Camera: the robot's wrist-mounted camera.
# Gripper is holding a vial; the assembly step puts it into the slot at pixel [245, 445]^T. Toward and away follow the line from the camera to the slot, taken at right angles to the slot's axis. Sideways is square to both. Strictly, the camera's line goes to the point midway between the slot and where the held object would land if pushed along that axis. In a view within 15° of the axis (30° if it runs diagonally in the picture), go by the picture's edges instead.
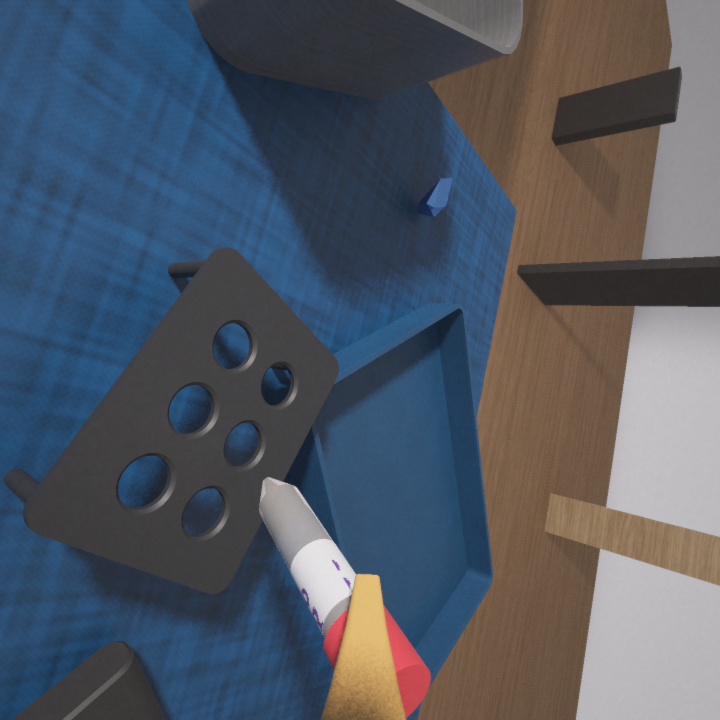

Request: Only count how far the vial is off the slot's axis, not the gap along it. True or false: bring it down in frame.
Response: False
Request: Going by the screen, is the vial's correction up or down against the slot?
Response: The correction is up on the screen.
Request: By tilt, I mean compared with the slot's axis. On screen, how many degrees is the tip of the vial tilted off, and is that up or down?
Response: 21°, up
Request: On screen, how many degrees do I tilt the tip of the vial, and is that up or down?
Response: 21°, down
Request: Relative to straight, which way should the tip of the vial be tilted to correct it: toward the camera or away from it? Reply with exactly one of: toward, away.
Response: toward
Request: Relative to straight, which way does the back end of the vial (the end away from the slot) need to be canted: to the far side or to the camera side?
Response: Far side
